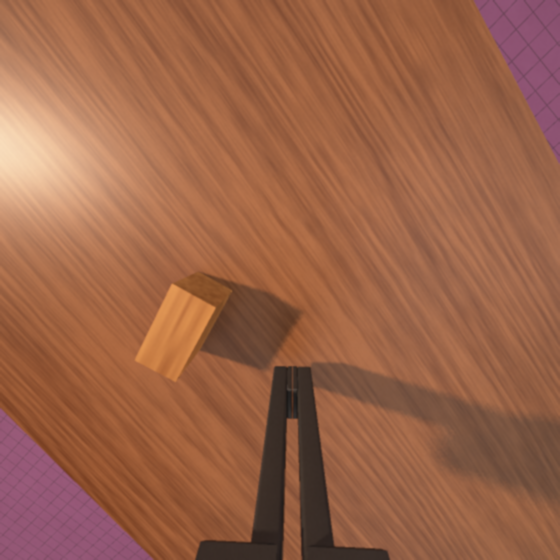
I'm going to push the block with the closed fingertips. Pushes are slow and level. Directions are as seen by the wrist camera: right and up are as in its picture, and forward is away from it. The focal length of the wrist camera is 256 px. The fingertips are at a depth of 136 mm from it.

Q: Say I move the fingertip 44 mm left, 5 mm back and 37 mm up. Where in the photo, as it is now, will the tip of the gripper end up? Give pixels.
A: [206, 309]

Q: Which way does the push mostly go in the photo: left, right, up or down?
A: left

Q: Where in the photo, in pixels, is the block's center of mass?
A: [187, 322]

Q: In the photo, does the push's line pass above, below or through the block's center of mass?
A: Above it

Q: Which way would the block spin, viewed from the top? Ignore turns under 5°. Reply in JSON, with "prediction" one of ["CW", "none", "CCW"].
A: {"prediction": "CCW"}

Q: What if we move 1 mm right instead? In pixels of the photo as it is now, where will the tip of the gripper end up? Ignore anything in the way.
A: [294, 378]

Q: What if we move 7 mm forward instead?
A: [291, 373]

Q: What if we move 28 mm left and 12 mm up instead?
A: [239, 355]
